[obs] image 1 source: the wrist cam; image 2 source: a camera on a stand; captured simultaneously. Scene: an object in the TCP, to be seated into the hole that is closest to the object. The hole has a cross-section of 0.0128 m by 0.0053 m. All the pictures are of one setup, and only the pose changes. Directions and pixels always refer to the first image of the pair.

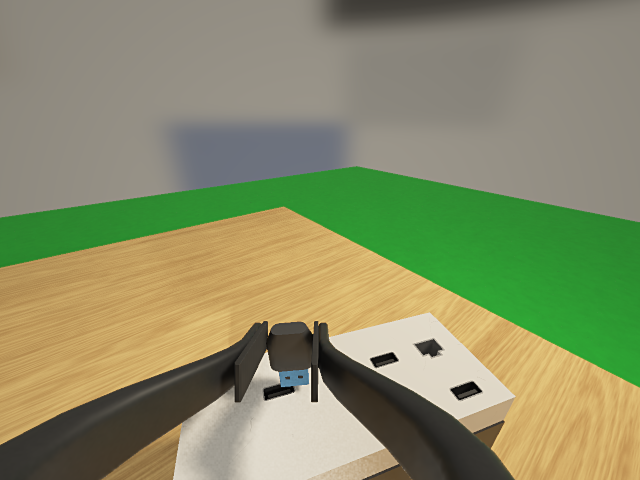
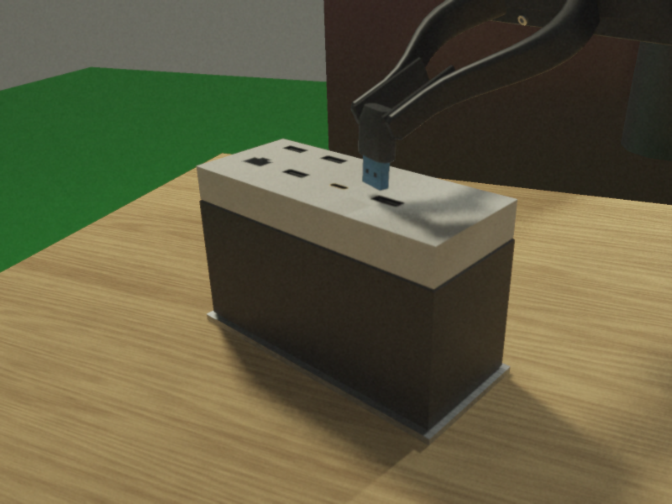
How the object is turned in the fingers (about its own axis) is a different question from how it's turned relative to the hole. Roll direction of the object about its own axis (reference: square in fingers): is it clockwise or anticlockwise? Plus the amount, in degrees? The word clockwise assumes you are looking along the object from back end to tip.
anticlockwise, 4°
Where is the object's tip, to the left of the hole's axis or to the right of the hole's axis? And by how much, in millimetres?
right, 7.2 mm
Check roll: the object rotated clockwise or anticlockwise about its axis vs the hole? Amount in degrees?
clockwise, 13°
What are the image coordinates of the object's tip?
(295, 381)
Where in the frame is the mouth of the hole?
(278, 390)
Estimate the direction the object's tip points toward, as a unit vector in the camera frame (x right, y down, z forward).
[0.03, 0.89, 0.46]
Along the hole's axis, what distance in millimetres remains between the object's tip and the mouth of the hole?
4.4 mm

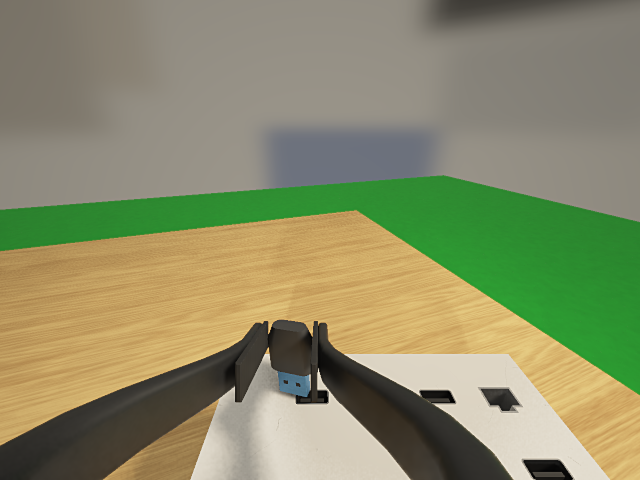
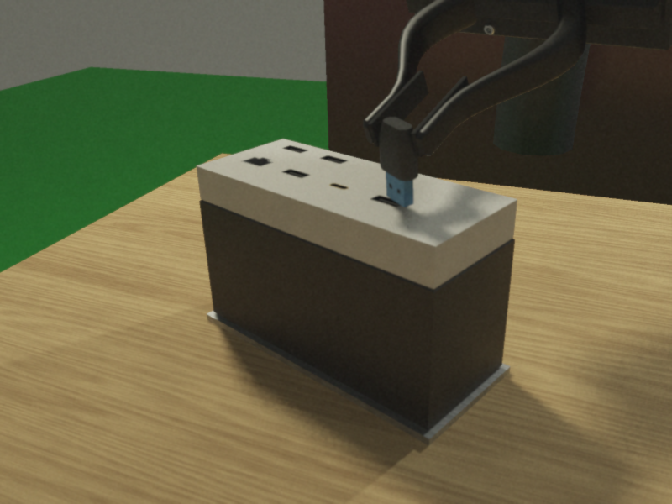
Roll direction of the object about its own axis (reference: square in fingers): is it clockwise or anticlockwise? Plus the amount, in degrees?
clockwise, 17°
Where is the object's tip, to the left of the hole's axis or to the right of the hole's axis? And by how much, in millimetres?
left, 7.0 mm
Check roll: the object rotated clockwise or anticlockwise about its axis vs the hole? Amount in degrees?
clockwise, 17°
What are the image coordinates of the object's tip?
(295, 389)
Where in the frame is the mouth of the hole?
(312, 396)
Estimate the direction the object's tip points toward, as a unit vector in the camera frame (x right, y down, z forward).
[0.04, 0.95, 0.30]
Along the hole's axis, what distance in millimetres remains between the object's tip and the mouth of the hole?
2.5 mm

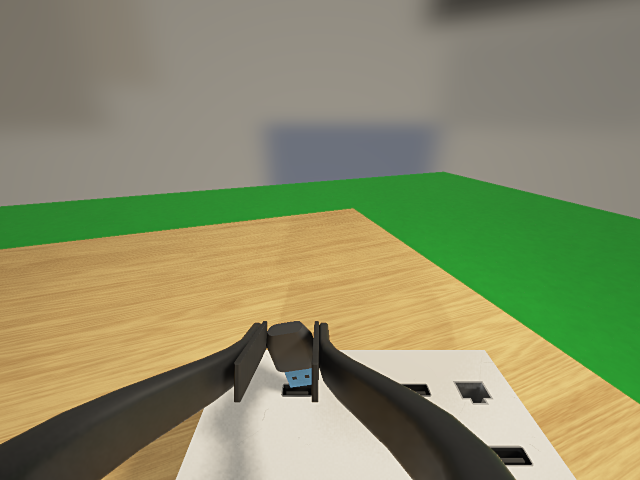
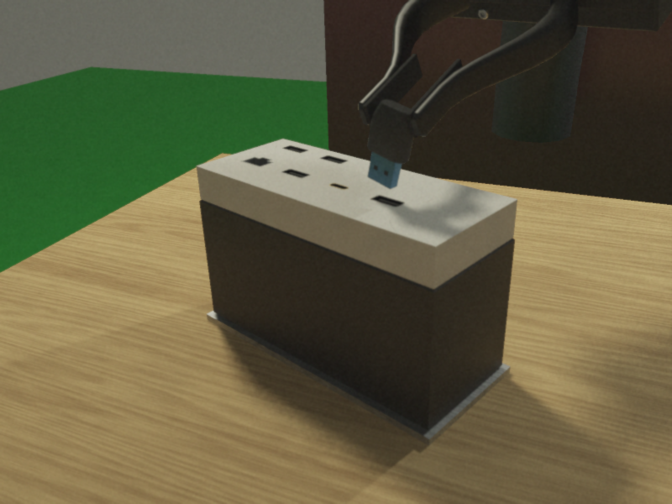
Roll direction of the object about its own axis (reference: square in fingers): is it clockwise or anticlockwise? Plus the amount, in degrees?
0°
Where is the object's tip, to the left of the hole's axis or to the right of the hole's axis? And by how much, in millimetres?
right, 3.2 mm
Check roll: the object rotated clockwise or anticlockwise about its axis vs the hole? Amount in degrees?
0°
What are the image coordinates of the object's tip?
(304, 381)
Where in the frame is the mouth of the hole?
(297, 389)
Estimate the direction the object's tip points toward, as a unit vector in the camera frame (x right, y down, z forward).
[0.21, 0.88, 0.44]
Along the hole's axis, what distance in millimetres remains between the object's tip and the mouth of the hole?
6.9 mm

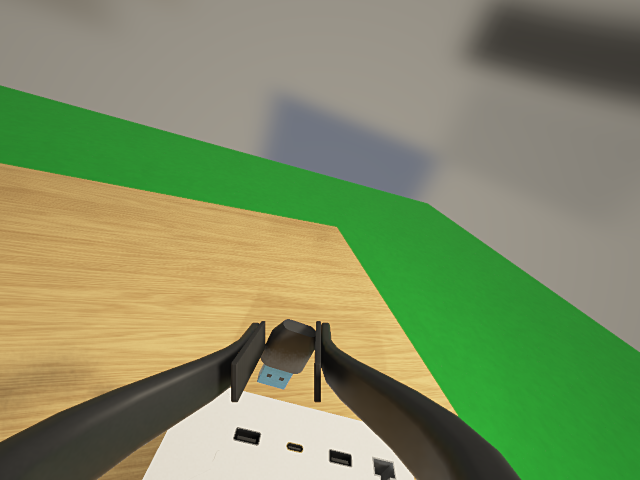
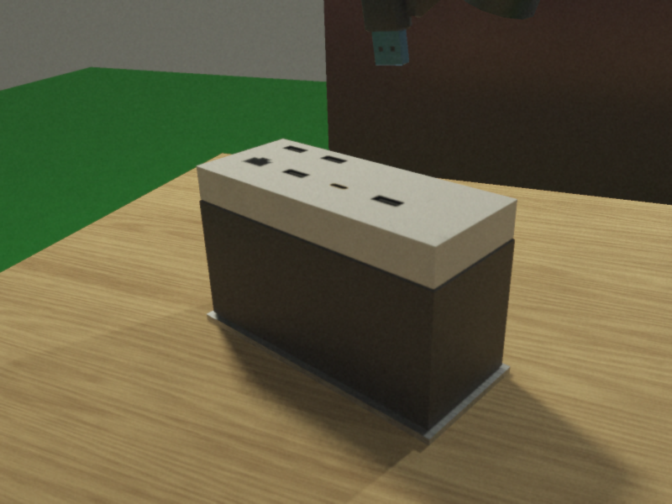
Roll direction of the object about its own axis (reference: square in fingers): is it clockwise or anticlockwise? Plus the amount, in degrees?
anticlockwise, 2°
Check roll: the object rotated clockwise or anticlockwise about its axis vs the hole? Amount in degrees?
anticlockwise, 2°
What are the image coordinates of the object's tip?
(271, 381)
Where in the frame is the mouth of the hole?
(247, 436)
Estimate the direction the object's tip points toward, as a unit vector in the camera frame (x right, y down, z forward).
[-0.41, 0.84, 0.35]
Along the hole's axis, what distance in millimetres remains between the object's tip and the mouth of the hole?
52.1 mm
